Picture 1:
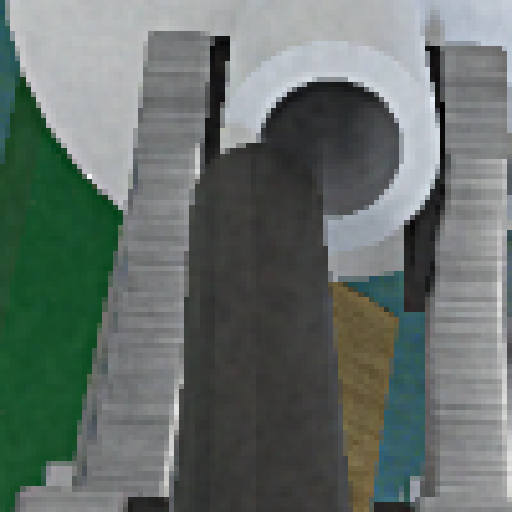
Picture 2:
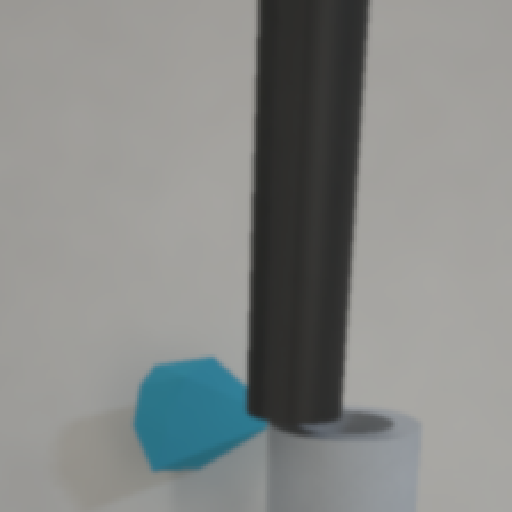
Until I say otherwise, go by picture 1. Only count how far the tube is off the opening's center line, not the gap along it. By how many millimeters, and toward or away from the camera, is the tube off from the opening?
4 mm away from the camera.
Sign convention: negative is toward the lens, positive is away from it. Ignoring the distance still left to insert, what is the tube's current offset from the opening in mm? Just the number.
4
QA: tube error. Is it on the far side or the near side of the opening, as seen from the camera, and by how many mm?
Far side, 4 mm
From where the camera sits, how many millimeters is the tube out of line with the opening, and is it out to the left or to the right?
6 mm, to the left
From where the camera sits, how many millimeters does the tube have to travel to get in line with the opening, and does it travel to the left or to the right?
6 mm, to the right
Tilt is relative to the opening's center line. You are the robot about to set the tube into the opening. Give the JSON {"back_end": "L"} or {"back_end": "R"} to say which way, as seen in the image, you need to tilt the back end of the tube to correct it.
{"back_end": "L"}
